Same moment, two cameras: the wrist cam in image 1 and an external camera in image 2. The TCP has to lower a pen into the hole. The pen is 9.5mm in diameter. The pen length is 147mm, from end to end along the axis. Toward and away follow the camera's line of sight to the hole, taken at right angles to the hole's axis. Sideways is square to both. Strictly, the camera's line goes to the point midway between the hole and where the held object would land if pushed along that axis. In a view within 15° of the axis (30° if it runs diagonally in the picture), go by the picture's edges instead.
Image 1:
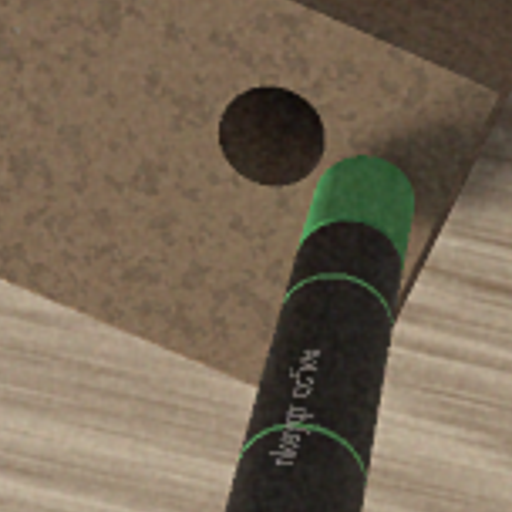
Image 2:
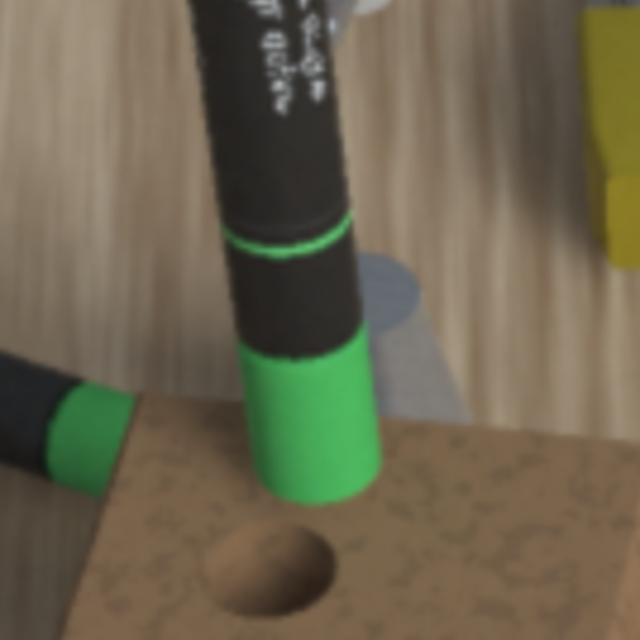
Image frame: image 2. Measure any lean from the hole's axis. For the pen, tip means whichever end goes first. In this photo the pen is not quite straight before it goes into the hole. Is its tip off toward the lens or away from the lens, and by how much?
Toward the lens, 3°
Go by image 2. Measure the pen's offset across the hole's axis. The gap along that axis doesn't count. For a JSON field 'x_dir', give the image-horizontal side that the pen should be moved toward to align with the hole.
left
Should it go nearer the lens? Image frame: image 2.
Yes
